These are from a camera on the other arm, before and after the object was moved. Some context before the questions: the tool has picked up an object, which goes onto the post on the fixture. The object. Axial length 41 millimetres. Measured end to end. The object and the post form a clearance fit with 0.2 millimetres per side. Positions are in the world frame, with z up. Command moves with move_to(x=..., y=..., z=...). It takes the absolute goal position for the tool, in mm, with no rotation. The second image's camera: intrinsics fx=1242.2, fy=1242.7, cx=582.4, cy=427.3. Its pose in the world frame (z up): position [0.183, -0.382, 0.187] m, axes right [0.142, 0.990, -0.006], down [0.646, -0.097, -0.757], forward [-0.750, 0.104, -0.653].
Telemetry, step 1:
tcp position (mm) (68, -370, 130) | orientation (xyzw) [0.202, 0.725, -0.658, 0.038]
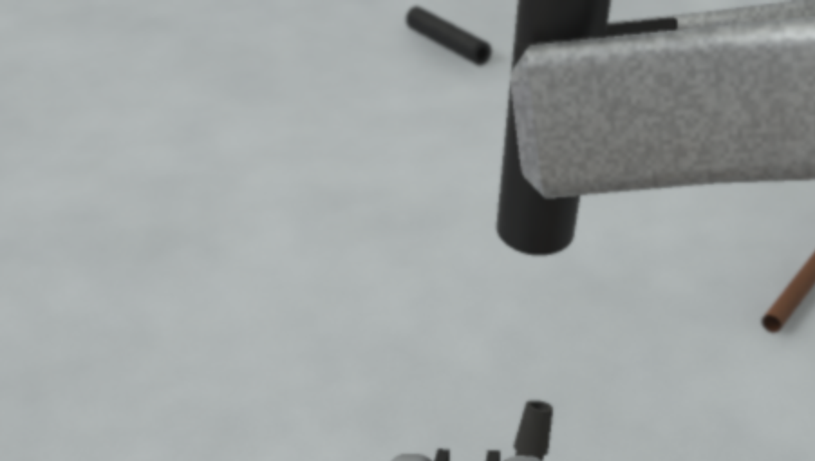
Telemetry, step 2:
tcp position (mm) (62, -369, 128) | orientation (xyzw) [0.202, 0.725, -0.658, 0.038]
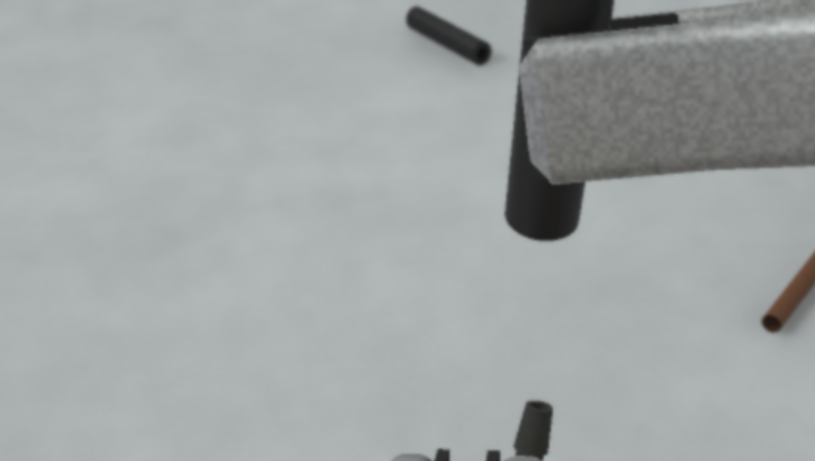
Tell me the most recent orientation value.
[0.202, 0.725, -0.658, 0.038]
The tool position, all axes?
(62, -369, 128)
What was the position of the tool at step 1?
(68, -370, 130)
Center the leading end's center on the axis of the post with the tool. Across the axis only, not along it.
move_to(x=63, y=-365, z=127)
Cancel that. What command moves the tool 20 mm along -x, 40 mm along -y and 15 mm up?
move_to(x=42, y=-409, z=143)
